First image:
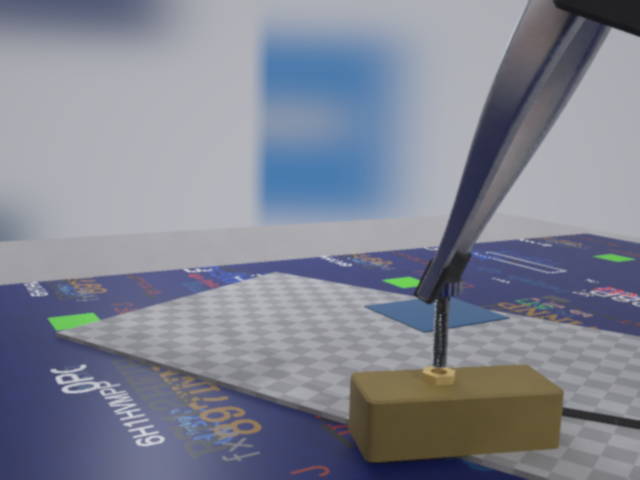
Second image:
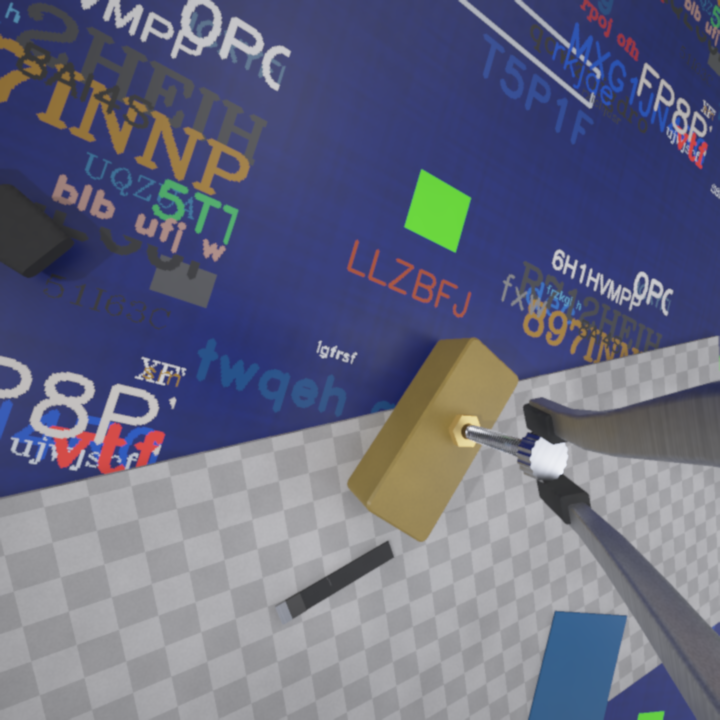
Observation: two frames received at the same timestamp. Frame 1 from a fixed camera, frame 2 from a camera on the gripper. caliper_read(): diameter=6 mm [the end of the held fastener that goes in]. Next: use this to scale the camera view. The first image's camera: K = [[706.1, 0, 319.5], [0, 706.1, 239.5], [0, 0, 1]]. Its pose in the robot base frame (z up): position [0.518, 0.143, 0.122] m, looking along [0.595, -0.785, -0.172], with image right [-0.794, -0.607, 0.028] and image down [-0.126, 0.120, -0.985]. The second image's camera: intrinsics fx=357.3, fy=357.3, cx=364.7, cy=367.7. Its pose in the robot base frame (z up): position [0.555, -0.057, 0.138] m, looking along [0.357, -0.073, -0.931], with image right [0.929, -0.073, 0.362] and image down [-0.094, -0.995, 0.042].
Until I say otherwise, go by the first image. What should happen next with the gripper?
It's lined up and straight, so guide it straight in.
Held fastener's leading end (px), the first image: (438, 366)
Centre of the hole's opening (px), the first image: (438, 371)
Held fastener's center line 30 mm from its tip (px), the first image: (443, 290)
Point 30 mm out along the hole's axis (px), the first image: (443, 296)
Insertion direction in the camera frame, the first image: [-0.03, 0.98, 0.17]
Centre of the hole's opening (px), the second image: (467, 431)
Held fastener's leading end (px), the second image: (471, 432)
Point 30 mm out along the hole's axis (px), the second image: (530, 451)
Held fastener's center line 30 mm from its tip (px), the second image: (536, 453)
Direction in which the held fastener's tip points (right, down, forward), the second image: [-0.36, -0.04, 0.93]
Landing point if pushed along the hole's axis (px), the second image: (468, 431)
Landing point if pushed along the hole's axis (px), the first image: (438, 371)
